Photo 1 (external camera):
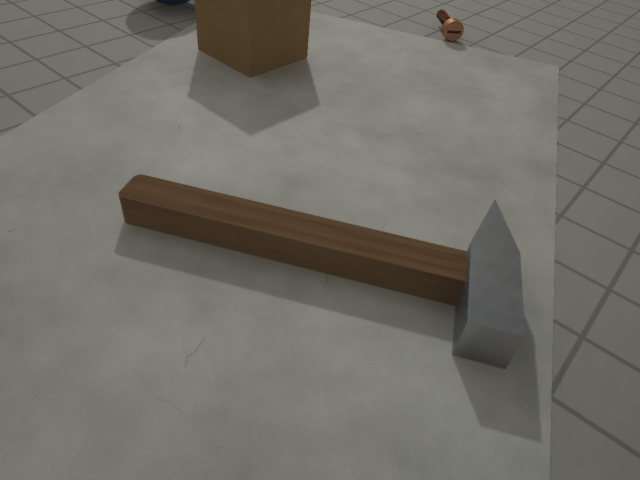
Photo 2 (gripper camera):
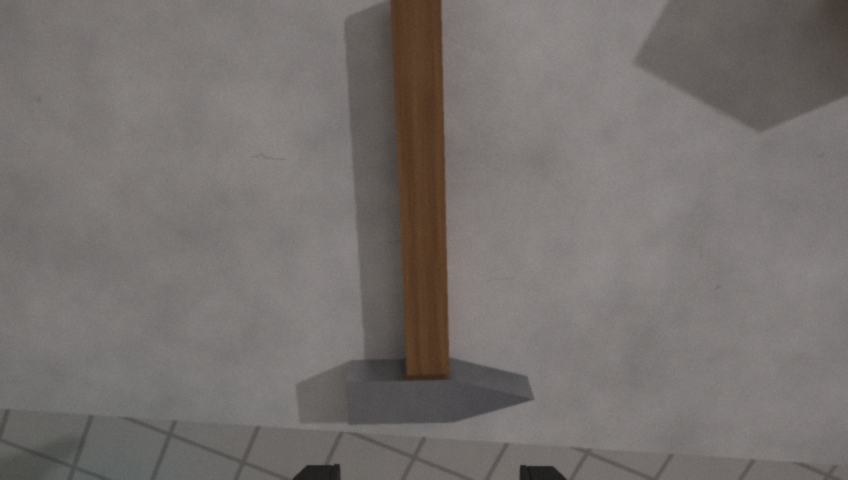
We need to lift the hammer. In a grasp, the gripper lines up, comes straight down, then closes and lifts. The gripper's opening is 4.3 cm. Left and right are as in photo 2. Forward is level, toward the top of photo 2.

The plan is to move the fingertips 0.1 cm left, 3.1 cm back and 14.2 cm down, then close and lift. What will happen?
It's held firmly, and lifts cleanly.

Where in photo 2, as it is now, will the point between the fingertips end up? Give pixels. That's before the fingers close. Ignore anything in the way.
[427, 338]

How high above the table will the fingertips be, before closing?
1.3 cm
